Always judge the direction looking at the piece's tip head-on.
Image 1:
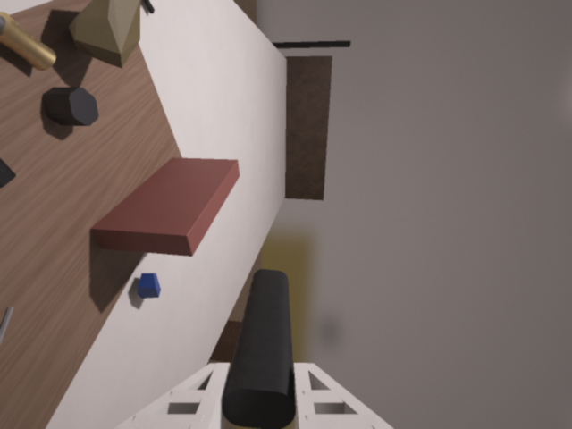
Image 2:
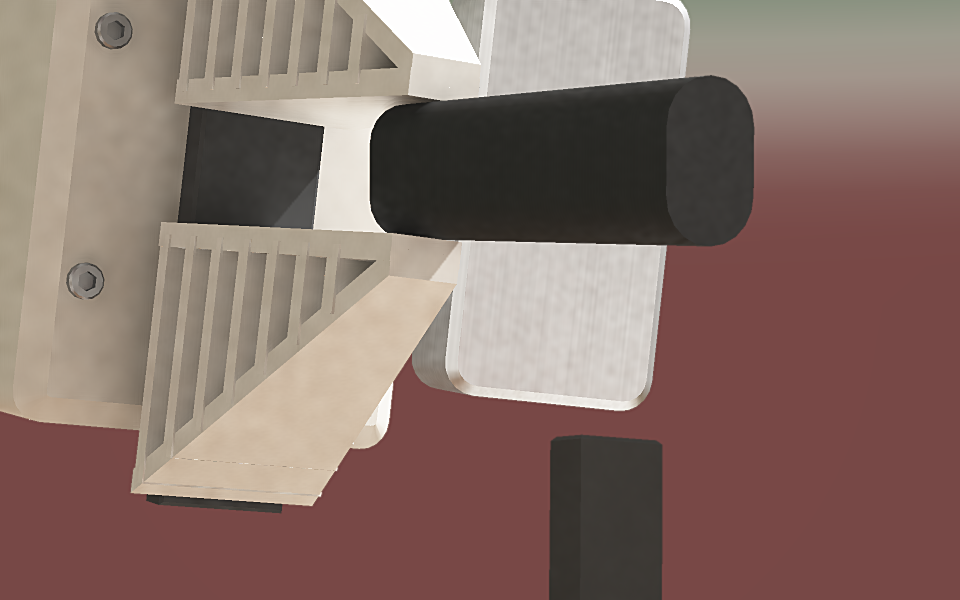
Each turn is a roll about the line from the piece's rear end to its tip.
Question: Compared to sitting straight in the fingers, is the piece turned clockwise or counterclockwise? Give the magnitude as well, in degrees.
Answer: counterclockwise, 7°

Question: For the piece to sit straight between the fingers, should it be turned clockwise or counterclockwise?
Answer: clockwise
